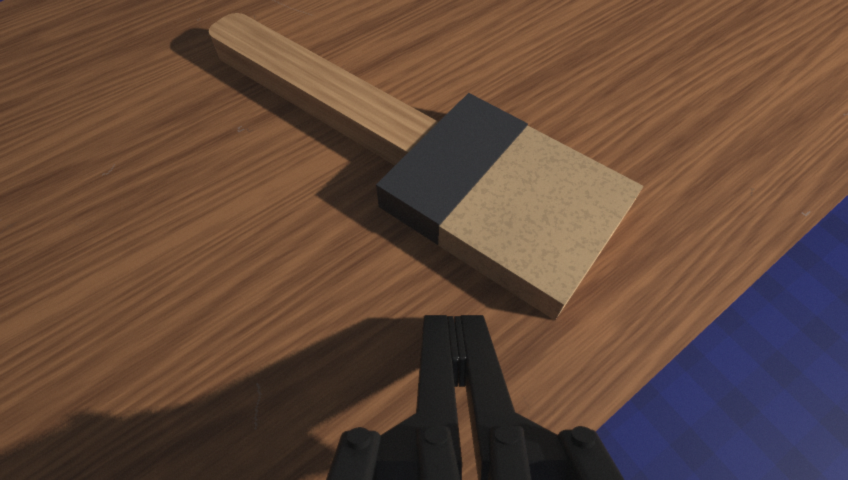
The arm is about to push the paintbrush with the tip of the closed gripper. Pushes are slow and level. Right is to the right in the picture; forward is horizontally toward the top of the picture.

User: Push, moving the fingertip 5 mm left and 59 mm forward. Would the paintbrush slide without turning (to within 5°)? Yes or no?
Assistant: No

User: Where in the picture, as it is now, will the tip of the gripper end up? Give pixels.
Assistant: (433, 170)
